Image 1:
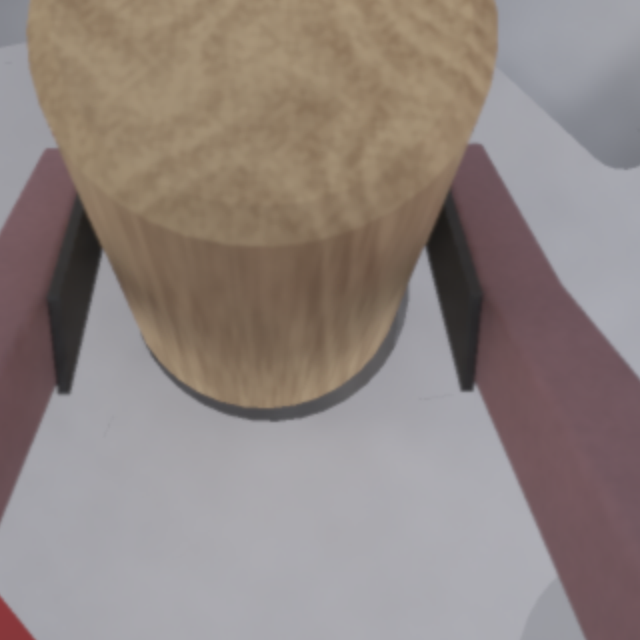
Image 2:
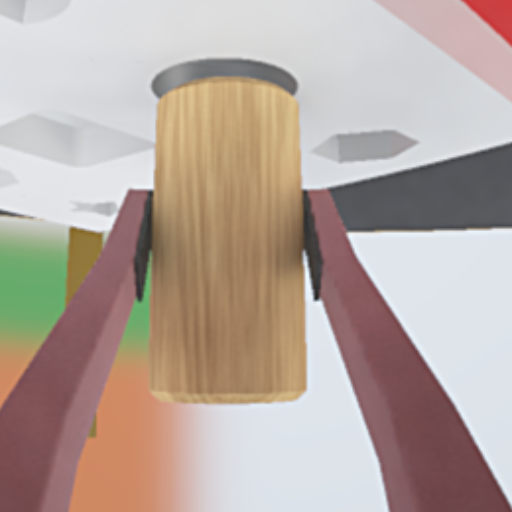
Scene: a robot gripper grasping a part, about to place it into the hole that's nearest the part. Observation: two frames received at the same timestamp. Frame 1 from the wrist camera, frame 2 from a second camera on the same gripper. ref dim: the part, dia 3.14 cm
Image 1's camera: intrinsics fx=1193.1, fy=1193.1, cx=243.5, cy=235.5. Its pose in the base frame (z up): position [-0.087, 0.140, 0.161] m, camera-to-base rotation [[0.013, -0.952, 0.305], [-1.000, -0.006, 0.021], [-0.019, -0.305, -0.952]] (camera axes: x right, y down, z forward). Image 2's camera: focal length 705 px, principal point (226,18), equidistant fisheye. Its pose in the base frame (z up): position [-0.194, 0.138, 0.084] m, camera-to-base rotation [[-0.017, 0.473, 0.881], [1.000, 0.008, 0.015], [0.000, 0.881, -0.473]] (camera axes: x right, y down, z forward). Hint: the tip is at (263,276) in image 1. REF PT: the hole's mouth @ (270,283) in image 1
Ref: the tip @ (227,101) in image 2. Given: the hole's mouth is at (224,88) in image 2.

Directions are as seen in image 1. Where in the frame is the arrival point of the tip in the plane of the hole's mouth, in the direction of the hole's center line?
(264,283)
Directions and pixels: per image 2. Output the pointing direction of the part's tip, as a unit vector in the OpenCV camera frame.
[0.00, -0.88, 0.47]
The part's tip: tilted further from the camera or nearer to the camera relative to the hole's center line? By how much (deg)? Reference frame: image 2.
0°
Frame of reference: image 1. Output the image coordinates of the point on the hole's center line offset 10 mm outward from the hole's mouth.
(270,259)
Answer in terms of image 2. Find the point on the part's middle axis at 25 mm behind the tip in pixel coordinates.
(227,211)
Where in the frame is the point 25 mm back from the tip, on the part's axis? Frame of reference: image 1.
(263,206)
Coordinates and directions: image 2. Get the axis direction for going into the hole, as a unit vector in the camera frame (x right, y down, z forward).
[0.00, -0.88, 0.47]
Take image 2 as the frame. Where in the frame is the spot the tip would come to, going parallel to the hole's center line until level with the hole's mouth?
(227,88)
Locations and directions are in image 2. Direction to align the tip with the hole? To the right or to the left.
Left
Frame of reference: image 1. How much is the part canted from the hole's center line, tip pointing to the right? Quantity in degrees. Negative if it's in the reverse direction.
0
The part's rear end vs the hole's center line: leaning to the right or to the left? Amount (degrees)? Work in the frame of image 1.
0°
